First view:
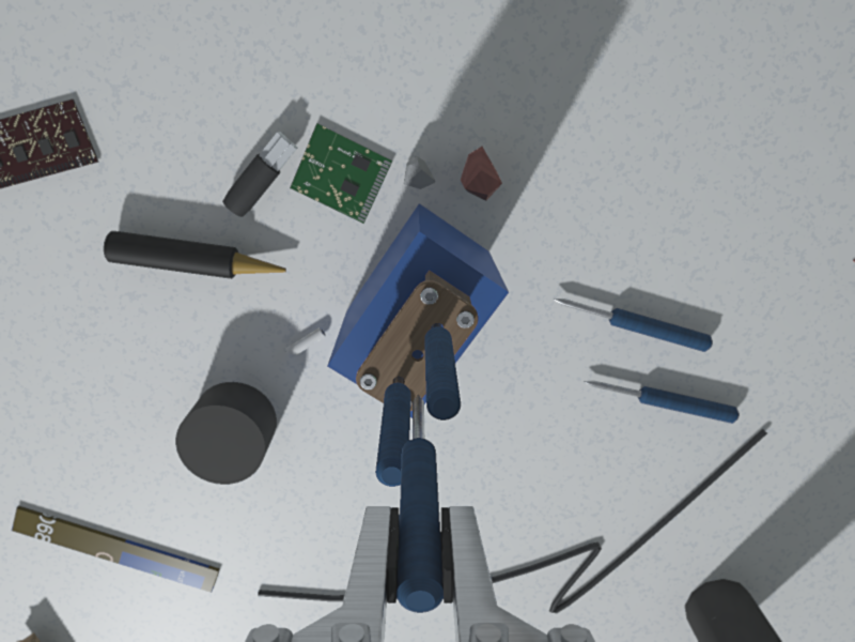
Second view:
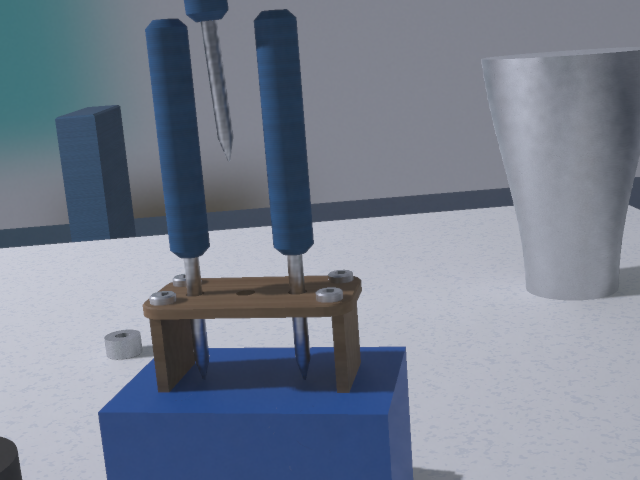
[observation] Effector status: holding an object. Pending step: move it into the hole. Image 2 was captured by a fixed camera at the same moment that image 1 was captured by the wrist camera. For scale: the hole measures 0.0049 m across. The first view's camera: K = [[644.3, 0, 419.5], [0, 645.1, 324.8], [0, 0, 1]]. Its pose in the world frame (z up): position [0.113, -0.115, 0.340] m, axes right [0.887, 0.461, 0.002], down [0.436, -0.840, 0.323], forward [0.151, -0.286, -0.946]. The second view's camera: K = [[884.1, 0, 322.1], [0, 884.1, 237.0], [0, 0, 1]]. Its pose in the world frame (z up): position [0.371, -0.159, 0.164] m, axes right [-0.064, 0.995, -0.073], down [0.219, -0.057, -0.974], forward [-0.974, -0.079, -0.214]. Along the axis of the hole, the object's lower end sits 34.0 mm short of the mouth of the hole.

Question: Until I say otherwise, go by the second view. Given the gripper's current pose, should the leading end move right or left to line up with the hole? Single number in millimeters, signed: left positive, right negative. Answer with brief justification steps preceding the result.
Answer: Leading end at [229, 161], hole at [245, 292]
Gap along the axis ≈ 34.0 mm
Pushed straight in, it lands at [241, 293]
Its miss has a component of 3.8 px left
Scale that way ≈ 3.95 px/mm
Offset = 3.8 / 3.95 = 1.0 mm
Answer: -1.0
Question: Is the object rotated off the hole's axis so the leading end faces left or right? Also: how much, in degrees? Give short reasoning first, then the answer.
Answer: Leading end at [229, 161]
30 mm back along its center line: [211, 36]
If it were straight, that would be at [217, 36]
The difference has a component of 6.1 px left
At about 4.22 px/mm, that's 6.1 / 4.22 = 1.4 mm
Its tail end leans asin(1.4 / 30) = 3° that way, so its leading end points right
Answer: right, 3°
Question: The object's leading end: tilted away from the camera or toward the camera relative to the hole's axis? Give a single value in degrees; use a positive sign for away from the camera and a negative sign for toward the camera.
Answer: 1
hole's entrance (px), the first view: [417, 355]
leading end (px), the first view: [418, 395]
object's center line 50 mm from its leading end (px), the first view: [419, 481]
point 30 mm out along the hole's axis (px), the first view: [417, 387]
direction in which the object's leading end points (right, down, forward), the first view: [-0.01, -0.37, 0.93]
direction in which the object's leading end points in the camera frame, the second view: [0.12, 0.96, 0.24]
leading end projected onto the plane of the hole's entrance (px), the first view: [418, 358]
